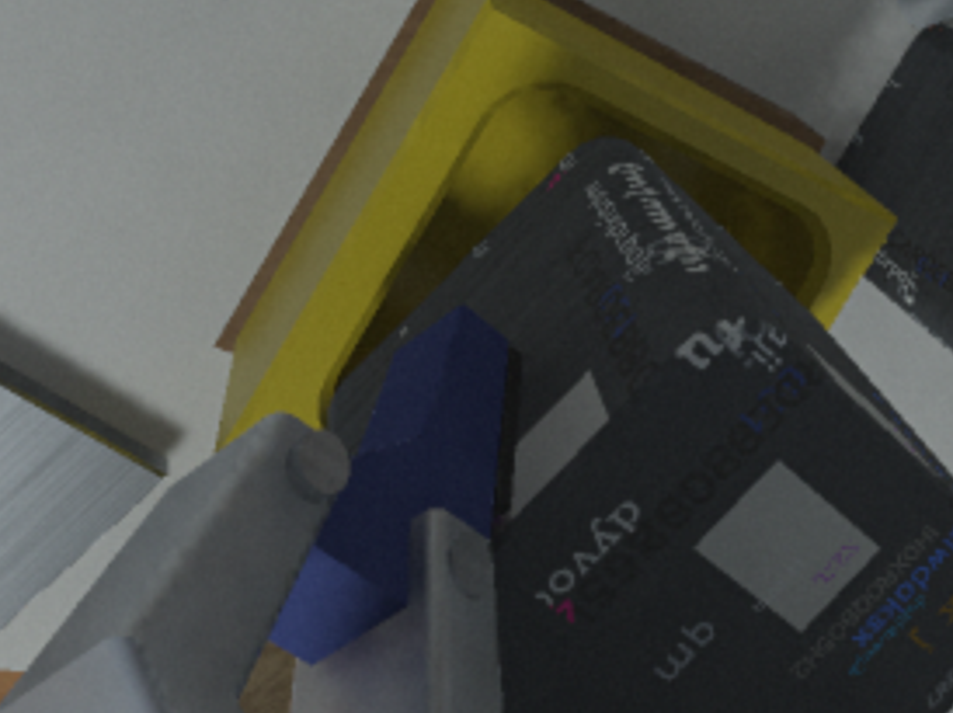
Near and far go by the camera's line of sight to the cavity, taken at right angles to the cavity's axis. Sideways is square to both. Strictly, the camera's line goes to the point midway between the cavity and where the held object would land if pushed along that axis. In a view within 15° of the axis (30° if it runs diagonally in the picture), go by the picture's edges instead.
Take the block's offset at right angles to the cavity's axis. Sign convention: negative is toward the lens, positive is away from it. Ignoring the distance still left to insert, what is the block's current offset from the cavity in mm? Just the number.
1.8
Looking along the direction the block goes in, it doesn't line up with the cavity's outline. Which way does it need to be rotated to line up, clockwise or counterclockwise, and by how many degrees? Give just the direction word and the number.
counterclockwise 15
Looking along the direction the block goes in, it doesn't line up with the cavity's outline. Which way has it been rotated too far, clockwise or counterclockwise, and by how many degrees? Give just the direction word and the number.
clockwise 15
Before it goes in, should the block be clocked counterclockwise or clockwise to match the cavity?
counterclockwise
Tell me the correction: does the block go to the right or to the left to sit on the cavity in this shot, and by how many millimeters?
To the right, 2.1 millimeters
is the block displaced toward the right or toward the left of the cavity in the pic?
toward the left
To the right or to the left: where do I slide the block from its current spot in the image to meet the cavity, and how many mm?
To the right, 2.1 mm
